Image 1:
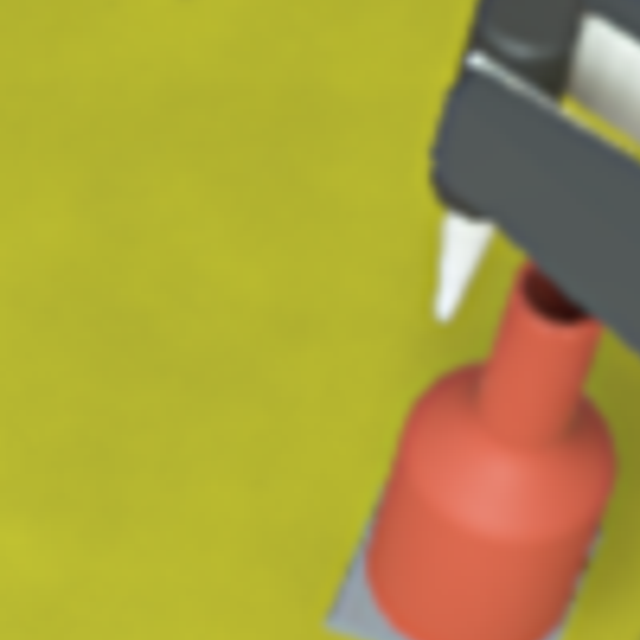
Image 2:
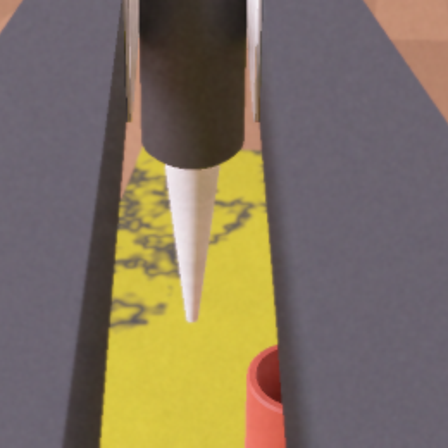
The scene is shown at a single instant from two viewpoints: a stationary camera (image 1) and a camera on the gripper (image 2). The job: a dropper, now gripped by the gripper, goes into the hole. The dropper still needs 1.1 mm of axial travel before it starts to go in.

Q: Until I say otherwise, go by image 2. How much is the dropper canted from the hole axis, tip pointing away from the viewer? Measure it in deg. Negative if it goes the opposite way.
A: 0
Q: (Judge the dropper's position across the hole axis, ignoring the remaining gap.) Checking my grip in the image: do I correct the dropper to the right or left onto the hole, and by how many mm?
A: Right, 15.5 mm
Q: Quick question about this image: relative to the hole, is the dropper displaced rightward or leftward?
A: It's displaced leftward.
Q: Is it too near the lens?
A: No
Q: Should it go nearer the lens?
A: Yes
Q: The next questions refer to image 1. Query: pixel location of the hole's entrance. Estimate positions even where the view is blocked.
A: [563, 290]
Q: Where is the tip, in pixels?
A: [444, 313]
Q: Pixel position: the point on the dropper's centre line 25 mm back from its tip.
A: [473, 211]
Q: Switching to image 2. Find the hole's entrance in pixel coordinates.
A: [297, 375]
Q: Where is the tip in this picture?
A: [192, 318]
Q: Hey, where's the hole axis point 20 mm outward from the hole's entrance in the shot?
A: [302, 263]
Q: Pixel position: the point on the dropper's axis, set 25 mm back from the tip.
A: [192, 179]
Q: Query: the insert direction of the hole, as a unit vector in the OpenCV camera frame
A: [0.00, 0.91, 0.42]
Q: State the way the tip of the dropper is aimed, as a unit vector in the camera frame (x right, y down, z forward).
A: [0.00, 0.91, 0.41]
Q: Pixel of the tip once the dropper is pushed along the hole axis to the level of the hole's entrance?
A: [192, 324]
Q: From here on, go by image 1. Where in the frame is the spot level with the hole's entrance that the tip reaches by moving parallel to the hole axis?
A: [442, 317]
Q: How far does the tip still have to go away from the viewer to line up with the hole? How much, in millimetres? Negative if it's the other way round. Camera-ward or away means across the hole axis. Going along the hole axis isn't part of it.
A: 10.7
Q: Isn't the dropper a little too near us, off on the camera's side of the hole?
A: Yes
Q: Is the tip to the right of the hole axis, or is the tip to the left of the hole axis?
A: left
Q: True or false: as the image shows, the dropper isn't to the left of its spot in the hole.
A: False
